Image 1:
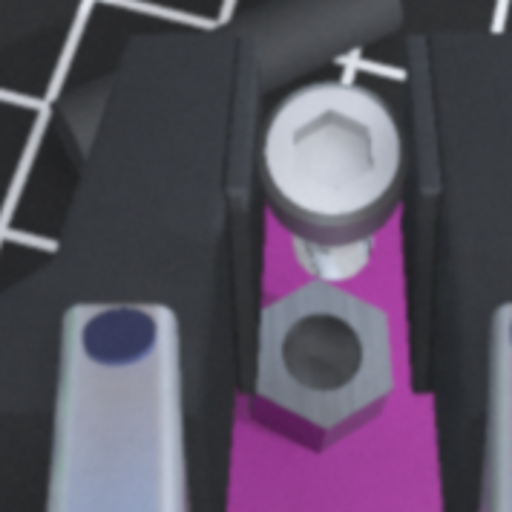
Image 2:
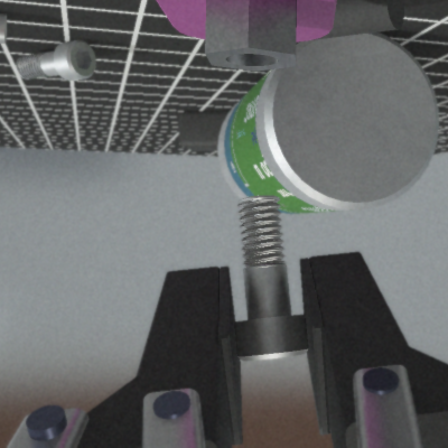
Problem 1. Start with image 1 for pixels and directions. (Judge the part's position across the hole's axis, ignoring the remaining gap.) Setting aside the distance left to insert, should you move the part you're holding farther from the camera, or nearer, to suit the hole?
Nearer

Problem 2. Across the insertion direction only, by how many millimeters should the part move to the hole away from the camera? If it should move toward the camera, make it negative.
-2 mm

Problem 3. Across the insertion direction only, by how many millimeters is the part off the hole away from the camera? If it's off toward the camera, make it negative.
+2 mm

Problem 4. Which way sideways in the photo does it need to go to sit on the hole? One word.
right

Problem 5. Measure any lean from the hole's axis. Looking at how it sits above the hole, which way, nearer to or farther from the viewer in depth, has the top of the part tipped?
Toward the viewer

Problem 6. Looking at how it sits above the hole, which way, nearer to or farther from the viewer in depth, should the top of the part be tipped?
Away from the viewer

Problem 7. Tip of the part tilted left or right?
Right
